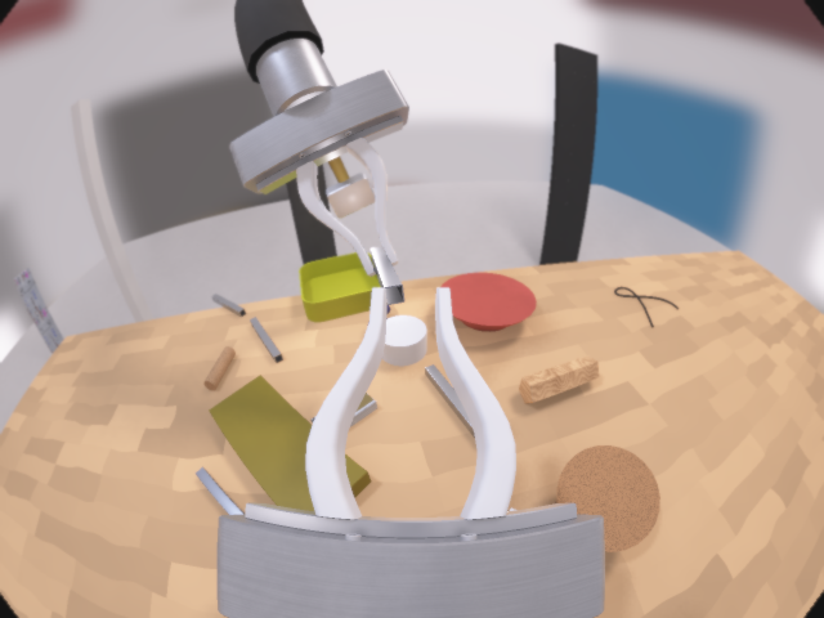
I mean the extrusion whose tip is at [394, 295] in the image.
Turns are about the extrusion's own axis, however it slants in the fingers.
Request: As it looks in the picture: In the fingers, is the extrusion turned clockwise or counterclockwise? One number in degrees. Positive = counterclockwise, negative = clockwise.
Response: -17
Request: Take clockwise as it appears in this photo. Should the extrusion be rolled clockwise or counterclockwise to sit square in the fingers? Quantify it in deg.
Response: 17° counterclockwise
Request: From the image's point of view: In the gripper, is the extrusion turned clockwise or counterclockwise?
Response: Clockwise
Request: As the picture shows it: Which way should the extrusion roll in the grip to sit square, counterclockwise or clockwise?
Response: Counterclockwise
